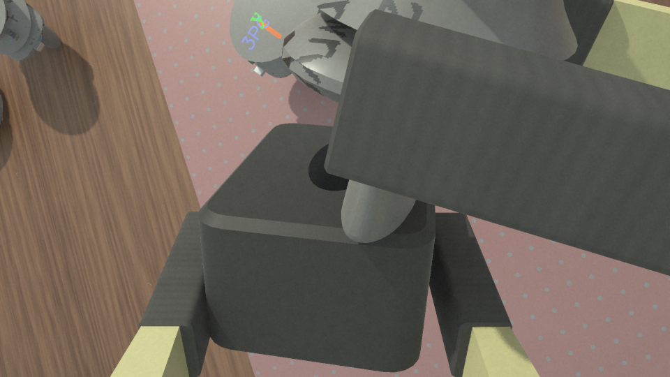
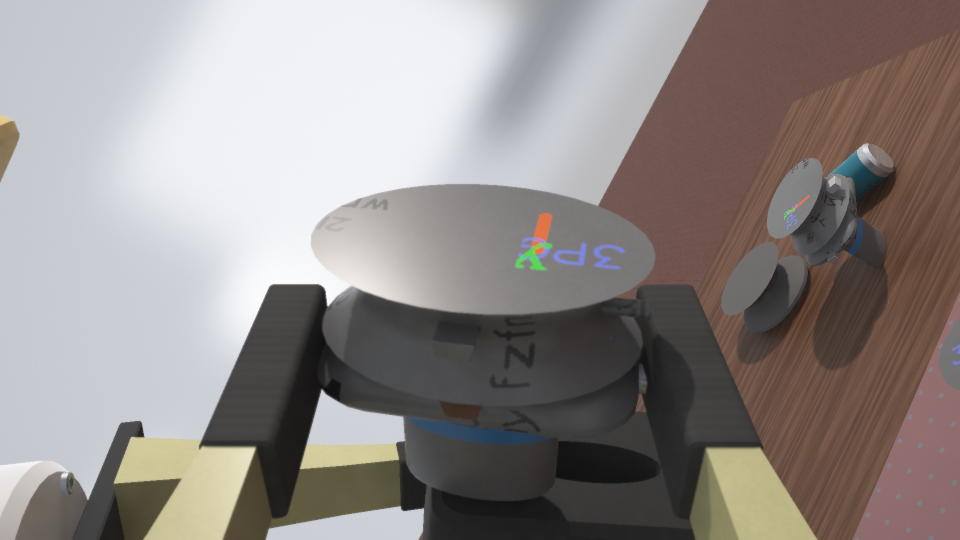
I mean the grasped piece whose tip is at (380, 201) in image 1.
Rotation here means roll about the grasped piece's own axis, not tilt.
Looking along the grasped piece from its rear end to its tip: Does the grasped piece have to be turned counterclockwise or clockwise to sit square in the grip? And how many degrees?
counterclockwise, 11°
